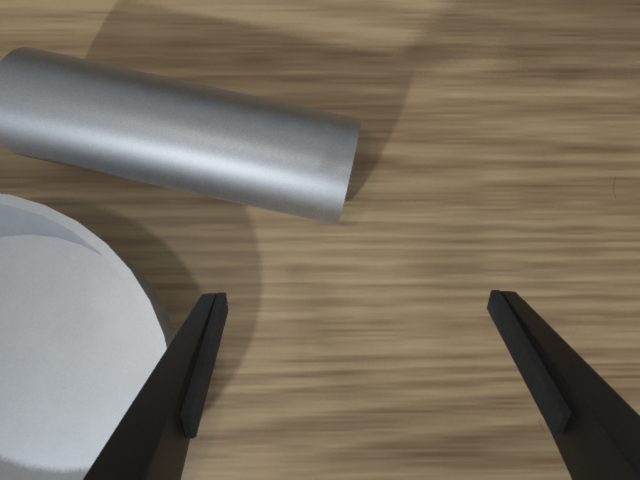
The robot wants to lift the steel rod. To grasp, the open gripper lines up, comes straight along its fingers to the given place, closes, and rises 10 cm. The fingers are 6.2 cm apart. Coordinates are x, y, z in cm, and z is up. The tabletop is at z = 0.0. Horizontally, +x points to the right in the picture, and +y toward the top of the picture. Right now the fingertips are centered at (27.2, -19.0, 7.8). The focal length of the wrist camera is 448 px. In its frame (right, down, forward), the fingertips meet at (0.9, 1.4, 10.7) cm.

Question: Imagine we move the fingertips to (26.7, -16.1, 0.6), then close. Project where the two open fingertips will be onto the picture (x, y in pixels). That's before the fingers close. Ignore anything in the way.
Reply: (251, 217) and (404, 216)

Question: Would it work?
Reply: No
